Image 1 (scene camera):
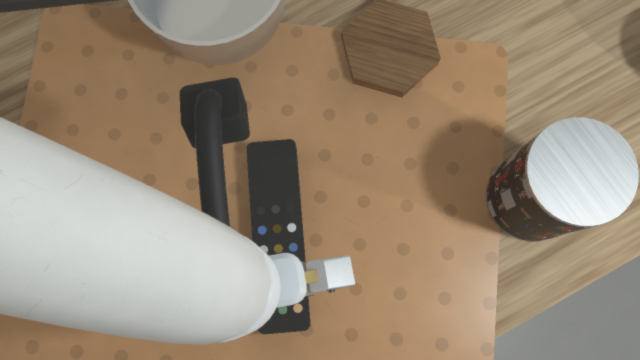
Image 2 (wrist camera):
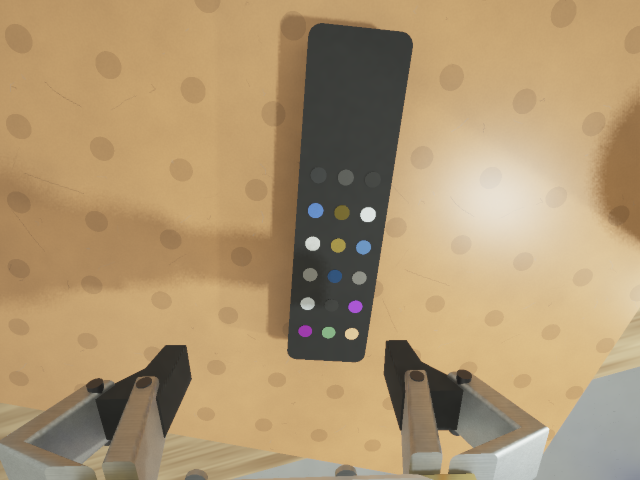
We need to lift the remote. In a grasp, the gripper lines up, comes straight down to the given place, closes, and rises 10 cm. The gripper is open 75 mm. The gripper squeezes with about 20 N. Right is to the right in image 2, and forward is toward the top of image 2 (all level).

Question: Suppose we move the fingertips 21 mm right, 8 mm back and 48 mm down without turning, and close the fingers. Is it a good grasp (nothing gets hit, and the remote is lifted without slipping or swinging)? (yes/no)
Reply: yes
